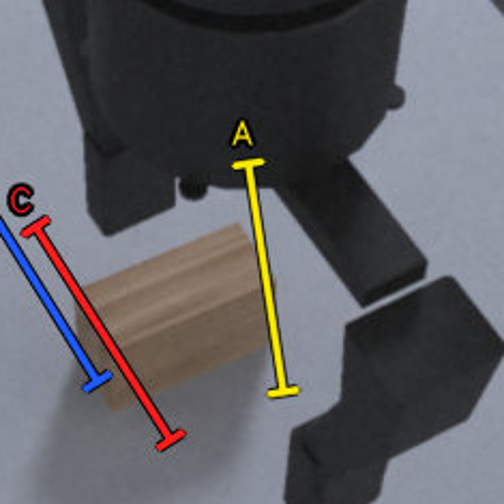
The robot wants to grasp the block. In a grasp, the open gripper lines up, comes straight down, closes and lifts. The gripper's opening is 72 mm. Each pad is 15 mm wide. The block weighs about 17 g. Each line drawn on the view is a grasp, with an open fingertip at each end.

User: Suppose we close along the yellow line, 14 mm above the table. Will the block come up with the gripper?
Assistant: No.
